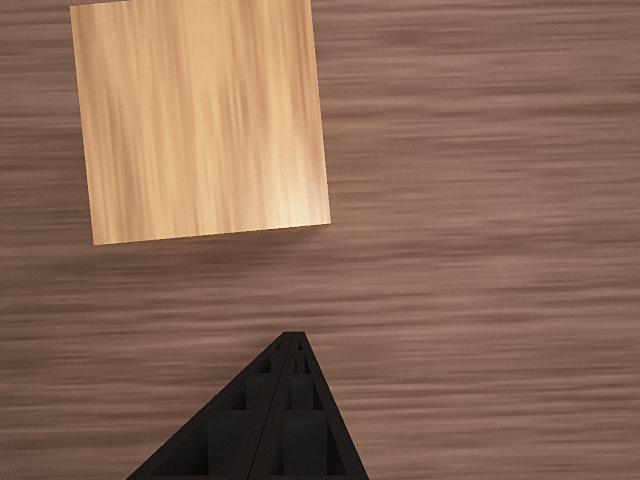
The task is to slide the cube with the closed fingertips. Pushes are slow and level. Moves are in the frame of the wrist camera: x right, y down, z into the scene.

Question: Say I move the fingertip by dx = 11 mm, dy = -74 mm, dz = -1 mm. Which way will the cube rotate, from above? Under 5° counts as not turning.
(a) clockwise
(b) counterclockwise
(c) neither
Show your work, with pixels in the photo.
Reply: The push goes from [294, 348] to [325, 142].
In the photo, it goes mostly up.
The center of mass is at [232, 147]. Projected to the push's height, it's at [248, 162].
The push's line passes right of the center of mass.
Pushing up, right of the center of mass, turns it counterclockwise.
Answer: b

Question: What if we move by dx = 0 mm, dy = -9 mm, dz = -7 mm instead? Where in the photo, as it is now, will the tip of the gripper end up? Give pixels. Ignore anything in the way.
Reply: [292, 329]

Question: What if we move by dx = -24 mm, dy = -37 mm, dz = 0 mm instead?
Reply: [227, 245]
